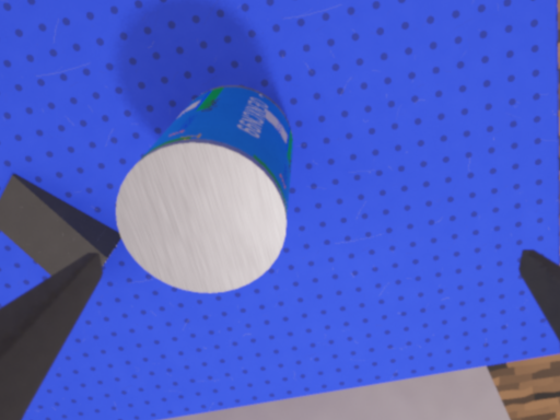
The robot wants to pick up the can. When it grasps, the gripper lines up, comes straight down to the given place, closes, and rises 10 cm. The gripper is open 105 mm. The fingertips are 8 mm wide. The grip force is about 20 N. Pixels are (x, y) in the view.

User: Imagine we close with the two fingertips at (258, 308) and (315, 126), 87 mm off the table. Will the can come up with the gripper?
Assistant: No.
